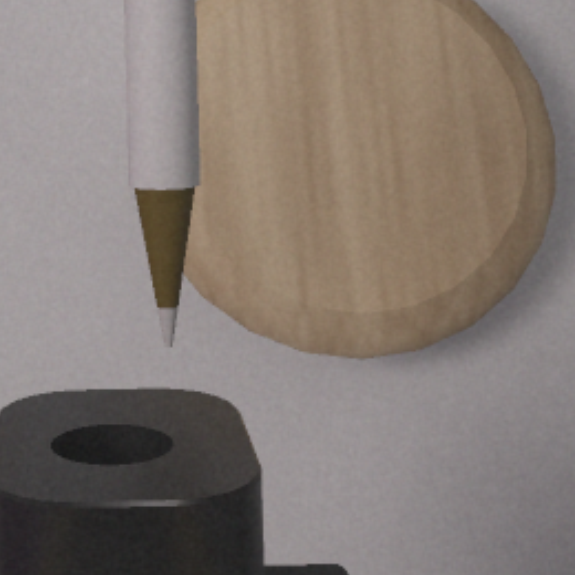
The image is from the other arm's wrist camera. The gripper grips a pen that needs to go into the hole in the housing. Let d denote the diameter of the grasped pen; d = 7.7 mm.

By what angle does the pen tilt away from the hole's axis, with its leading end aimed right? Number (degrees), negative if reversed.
0

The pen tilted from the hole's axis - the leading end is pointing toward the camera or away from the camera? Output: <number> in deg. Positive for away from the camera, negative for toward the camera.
0

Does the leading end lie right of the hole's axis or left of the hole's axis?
Right

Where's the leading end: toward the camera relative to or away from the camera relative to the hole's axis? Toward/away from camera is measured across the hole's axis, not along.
Away
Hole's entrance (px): (111, 443)
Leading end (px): (168, 346)
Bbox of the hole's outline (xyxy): [51, 424, 173, 465]
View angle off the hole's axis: 72°
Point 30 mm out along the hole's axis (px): (103, 116)
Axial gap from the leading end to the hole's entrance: 3.5 mm
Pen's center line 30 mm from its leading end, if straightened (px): (161, 67)
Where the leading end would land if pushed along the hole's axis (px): (169, 379)
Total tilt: 0°
